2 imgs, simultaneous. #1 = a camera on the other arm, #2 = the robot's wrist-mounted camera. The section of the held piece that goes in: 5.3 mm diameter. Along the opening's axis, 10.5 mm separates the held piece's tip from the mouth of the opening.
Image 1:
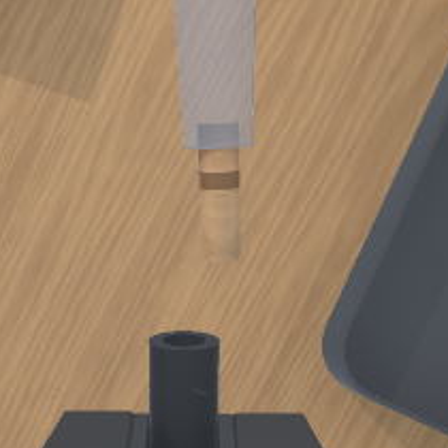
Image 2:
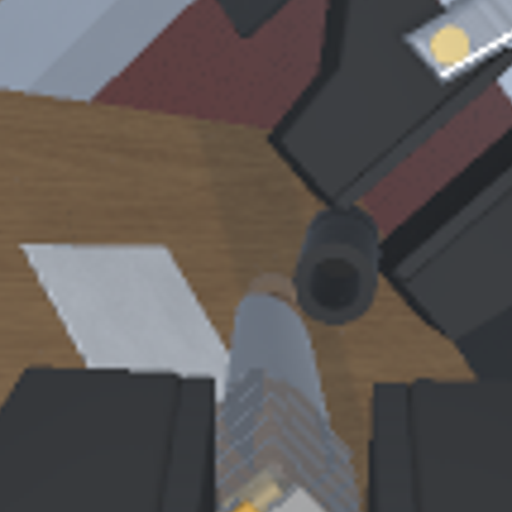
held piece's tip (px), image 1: x=221, y=258
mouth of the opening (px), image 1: x=184, y=340
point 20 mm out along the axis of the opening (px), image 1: x=185, y=189
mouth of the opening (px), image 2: x=334, y=284
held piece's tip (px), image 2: x=271, y=295
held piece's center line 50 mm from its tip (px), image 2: x=280, y=453
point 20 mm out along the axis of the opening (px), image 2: x=325, y=333
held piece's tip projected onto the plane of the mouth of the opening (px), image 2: x=279, y=272
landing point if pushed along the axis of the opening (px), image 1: x=220, y=332
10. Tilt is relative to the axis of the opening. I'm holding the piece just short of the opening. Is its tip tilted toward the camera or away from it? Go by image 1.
Away from the camera.
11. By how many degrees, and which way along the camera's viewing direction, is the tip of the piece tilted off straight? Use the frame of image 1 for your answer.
5° away from the camera
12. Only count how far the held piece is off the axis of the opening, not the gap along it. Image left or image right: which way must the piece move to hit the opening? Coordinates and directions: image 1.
Image left
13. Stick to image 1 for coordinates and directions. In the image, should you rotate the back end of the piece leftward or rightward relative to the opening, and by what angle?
Rightward, 3°
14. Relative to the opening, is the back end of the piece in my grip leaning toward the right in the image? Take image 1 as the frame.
No
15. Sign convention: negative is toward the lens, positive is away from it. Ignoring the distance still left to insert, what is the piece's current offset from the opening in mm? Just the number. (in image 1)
4
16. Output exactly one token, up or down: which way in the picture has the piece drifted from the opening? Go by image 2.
up
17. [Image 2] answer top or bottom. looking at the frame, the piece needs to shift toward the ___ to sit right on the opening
bottom
